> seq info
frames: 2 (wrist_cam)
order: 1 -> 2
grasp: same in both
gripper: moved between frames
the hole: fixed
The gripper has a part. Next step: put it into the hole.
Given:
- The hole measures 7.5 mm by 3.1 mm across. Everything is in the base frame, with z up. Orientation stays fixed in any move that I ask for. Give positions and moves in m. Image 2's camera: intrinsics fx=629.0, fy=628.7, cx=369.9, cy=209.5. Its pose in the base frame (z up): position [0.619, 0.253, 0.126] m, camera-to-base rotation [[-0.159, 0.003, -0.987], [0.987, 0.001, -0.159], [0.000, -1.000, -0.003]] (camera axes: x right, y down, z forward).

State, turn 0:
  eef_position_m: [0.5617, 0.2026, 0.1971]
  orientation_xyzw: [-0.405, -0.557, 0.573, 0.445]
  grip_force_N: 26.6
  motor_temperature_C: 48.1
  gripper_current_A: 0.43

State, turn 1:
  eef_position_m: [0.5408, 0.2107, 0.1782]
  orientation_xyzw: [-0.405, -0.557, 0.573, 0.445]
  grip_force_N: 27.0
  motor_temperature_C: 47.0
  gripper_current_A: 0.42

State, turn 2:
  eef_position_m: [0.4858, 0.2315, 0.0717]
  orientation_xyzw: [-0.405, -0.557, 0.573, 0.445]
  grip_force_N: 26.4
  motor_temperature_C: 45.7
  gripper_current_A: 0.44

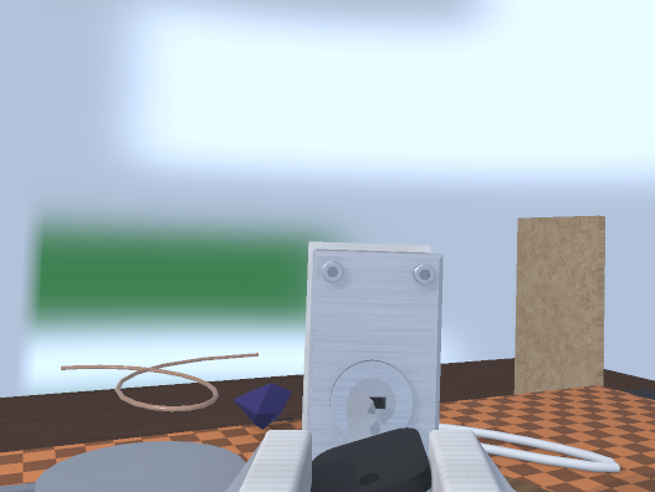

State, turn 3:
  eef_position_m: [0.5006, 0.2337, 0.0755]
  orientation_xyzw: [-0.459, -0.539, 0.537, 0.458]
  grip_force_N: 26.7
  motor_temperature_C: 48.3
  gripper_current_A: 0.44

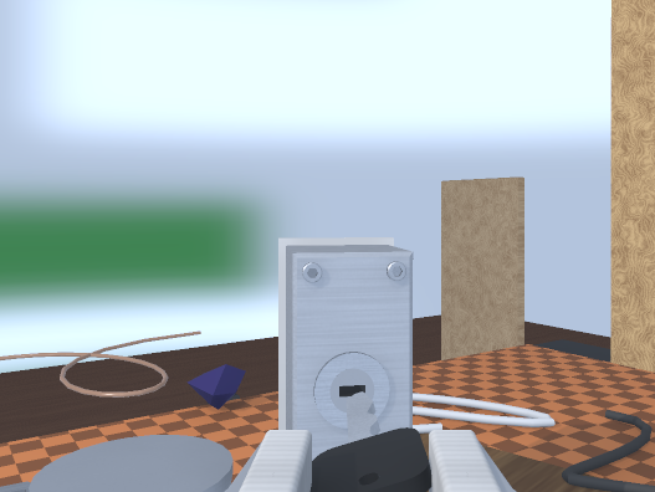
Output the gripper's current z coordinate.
0.0755

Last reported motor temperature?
48.3 C

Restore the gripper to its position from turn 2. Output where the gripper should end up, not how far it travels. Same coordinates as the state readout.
[0.4858, 0.2315, 0.0717]

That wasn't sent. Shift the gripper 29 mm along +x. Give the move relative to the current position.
[0.0290, 0.0000, 0.0000]
